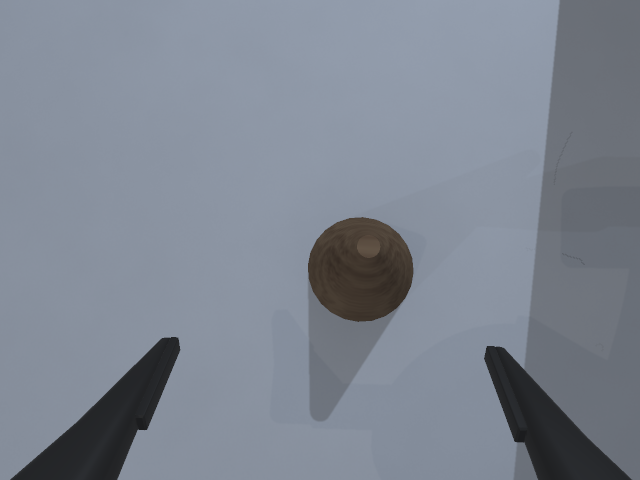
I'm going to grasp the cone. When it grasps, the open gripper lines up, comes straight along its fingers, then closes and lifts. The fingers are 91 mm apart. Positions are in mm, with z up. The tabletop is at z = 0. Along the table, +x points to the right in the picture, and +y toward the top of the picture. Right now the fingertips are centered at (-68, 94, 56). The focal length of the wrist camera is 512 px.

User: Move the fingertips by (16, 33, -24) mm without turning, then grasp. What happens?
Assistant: It's held firmly, and lifts cleanly.

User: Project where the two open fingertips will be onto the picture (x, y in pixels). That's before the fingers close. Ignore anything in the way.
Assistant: (248, 250) and (503, 256)

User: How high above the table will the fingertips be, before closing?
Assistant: 31 mm

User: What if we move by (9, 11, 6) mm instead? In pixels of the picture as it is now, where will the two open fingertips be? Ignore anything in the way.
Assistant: (208, 303) and (520, 311)

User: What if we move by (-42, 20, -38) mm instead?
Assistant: (101, 289) and (339, 295)

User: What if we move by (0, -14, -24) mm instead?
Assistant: (197, 386) and (466, 394)
